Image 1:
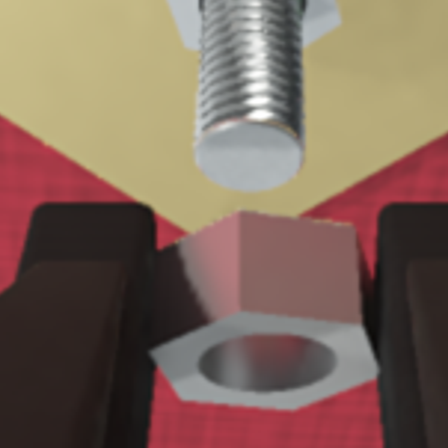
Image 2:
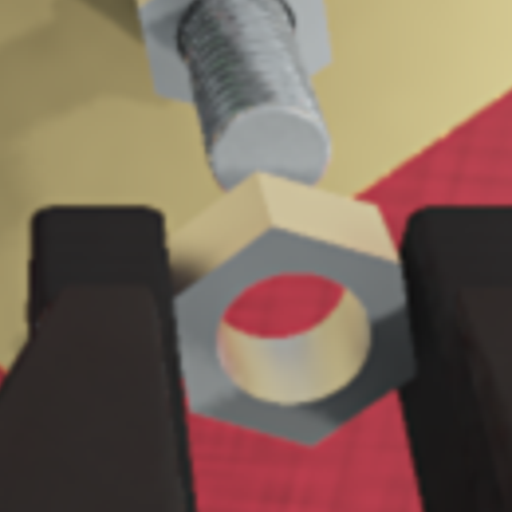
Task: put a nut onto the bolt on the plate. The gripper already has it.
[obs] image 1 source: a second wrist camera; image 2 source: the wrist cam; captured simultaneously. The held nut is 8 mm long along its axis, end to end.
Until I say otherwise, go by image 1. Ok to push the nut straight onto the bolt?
No. Swing the nut's back end 7 deg towards the camera, pivoting on its leading end. Shift the nut 1.4 mm left and 2.2 mm away from the camera. Then slide it straight on.
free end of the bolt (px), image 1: (249, 158)
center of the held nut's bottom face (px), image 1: (265, 264)
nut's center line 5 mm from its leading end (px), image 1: (266, 321)
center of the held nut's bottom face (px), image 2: (275, 277)
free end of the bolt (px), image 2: (270, 158)
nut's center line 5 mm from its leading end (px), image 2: (285, 313)
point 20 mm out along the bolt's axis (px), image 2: (315, 316)
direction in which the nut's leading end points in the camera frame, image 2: [0.06, -0.39, 0.92]
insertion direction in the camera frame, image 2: [0.03, -0.50, 0.86]
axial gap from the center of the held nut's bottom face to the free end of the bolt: 12.7 mm
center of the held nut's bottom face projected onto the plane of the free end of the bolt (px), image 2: (250, 180)
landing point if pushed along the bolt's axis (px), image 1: (266, 142)
